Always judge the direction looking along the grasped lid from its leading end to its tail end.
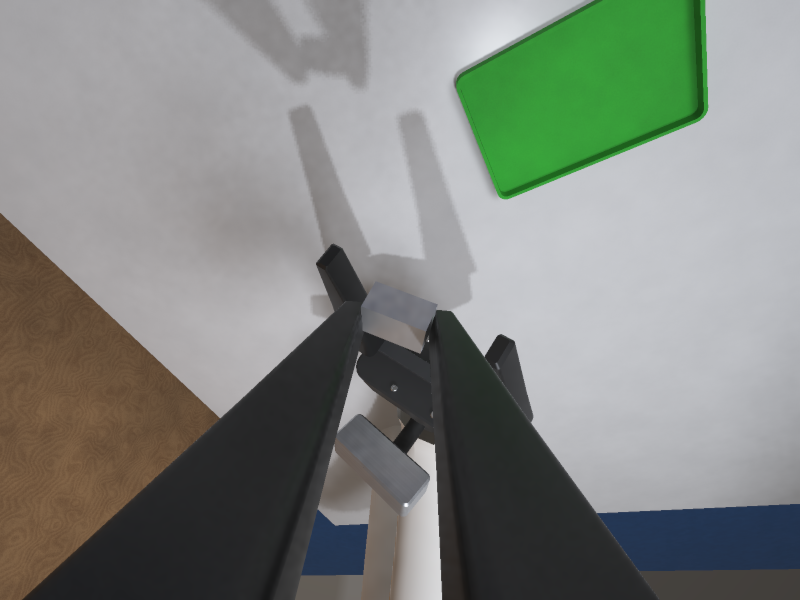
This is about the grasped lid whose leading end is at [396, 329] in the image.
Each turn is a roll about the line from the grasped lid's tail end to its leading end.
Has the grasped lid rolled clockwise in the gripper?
no
